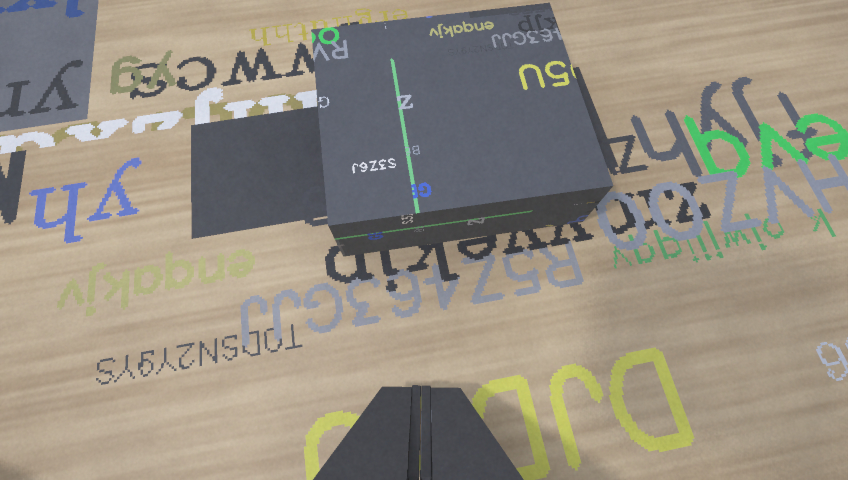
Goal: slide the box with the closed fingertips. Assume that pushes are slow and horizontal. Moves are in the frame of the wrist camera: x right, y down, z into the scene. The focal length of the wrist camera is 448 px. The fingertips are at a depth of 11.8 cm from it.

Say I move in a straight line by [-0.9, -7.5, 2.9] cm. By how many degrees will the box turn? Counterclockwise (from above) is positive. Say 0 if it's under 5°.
-25

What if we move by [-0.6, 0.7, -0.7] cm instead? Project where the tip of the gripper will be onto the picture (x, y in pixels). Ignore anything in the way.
[397, 442]
